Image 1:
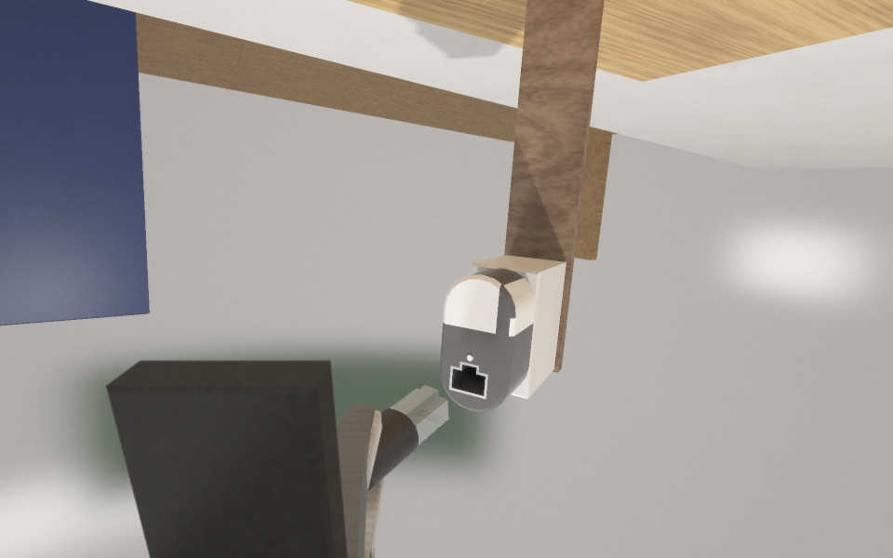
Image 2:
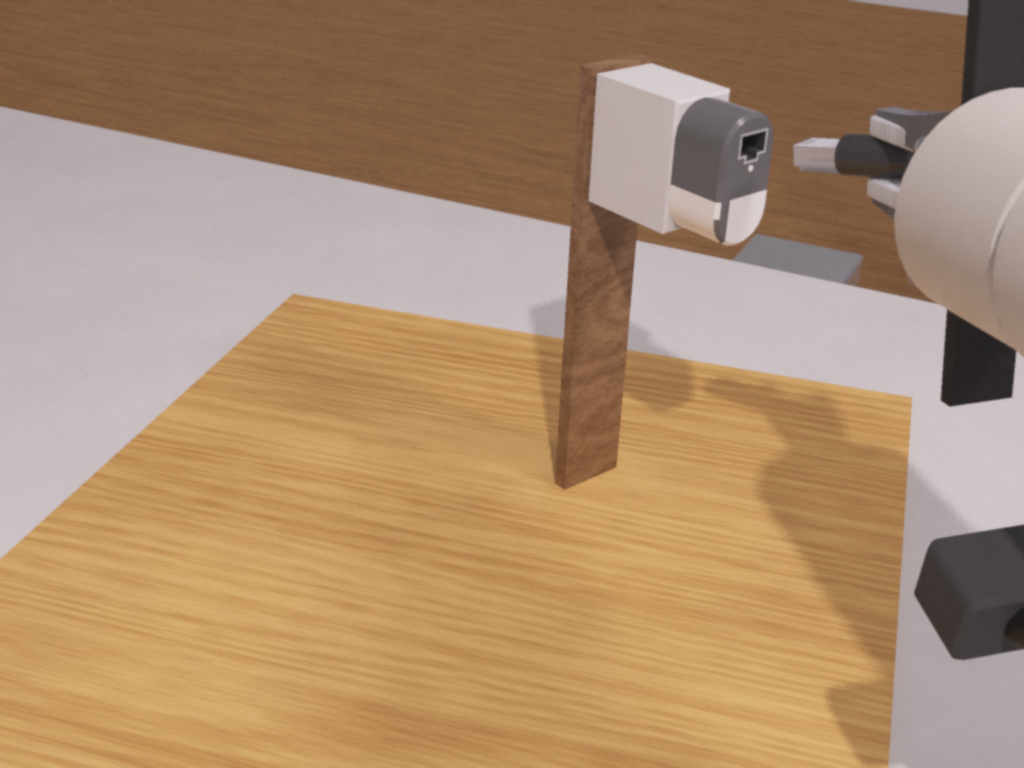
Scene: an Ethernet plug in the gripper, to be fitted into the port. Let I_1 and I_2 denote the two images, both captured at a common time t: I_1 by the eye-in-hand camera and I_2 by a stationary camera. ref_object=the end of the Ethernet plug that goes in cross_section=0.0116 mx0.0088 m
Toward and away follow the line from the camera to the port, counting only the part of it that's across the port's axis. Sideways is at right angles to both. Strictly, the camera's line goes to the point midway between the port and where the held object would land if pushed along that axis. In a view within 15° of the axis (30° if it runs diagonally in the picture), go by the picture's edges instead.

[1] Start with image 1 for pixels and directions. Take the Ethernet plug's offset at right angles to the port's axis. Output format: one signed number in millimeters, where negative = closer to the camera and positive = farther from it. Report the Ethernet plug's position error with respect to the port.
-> 3.5
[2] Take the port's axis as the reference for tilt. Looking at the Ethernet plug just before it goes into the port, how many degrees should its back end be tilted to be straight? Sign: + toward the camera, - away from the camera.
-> +14°
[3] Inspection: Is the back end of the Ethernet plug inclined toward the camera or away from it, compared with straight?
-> The back end is inclined 14° away from the camera.
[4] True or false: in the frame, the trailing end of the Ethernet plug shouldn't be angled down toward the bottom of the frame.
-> True
